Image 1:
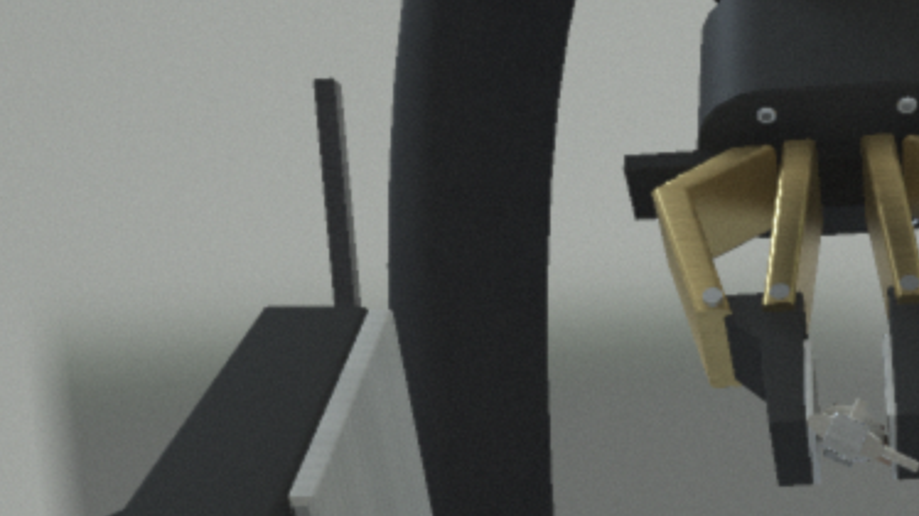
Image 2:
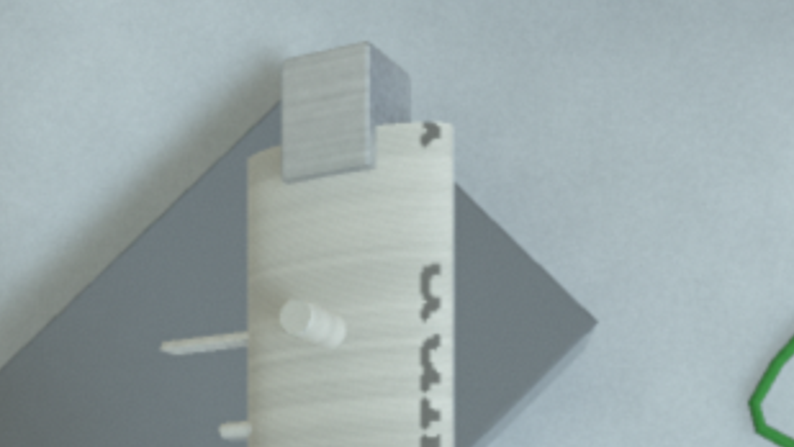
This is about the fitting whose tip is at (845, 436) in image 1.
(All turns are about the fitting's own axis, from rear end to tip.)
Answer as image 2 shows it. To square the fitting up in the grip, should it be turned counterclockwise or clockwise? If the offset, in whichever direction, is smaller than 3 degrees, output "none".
Clockwise
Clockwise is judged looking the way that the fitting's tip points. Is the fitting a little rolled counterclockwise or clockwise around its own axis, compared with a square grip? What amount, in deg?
Counterclockwise, 28 degrees
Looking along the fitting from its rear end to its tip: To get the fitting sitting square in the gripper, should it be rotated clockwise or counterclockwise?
Clockwise
